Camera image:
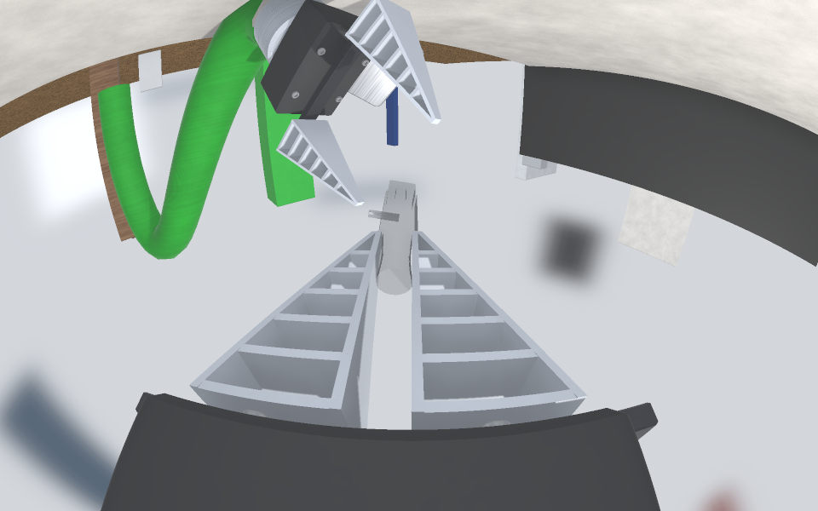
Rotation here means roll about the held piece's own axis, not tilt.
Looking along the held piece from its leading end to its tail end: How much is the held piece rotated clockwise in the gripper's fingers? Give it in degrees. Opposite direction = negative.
-10
